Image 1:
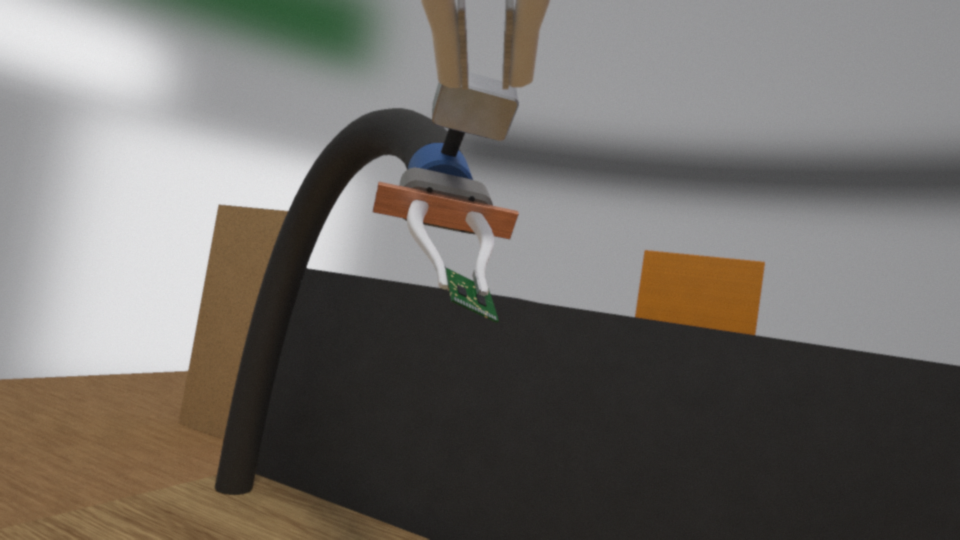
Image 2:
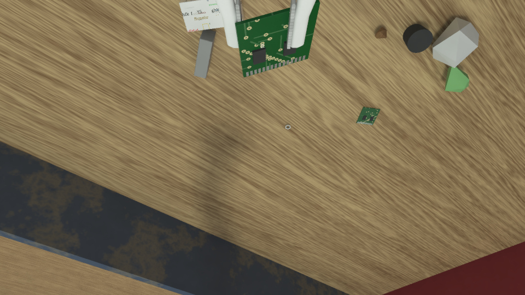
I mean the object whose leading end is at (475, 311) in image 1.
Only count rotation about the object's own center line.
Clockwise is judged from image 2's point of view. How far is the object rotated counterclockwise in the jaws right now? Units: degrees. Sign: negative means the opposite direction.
17.7
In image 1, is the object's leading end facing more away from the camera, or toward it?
toward
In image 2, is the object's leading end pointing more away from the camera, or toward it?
away
